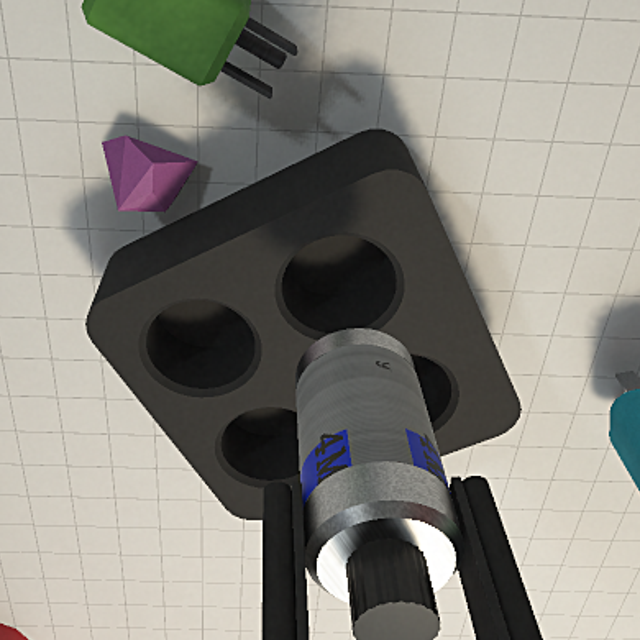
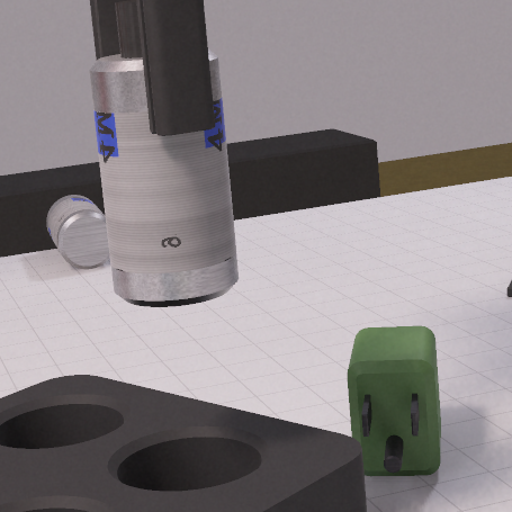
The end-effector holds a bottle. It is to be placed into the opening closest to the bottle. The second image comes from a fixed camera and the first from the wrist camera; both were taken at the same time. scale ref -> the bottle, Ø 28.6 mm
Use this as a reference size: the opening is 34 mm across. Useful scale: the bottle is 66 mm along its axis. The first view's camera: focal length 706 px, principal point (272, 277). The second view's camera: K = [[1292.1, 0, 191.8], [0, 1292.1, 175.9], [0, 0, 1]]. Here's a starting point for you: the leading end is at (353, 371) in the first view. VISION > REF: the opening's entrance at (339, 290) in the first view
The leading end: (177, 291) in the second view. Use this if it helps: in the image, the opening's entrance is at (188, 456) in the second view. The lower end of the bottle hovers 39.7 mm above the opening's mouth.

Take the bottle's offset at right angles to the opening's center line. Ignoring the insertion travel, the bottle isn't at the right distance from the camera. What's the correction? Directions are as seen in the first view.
Move it farther from the camera.
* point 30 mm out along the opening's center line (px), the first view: (349, 352)
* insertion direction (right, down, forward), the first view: [0.00, -0.51, 0.86]
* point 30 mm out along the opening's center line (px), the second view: (175, 333)
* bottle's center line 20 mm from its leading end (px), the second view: (168, 206)
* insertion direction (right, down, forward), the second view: [0.10, 0.98, 0.17]
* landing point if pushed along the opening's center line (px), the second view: (194, 455)
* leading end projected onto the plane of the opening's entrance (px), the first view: (339, 286)
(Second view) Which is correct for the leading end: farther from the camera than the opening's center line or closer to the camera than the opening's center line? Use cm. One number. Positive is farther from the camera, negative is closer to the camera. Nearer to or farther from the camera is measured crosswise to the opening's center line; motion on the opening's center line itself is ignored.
0.04
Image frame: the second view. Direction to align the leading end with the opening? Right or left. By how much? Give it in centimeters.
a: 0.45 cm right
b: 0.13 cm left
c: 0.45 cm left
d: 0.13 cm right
b
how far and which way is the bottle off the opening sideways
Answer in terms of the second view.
1.3 mm right
